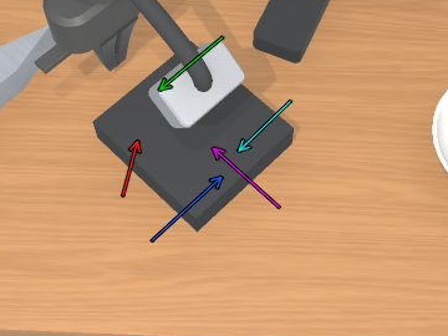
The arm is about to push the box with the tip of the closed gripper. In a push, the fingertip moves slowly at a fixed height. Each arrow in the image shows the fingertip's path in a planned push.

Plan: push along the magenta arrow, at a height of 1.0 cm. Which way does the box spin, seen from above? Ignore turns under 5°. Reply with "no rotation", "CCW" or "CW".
no rotation
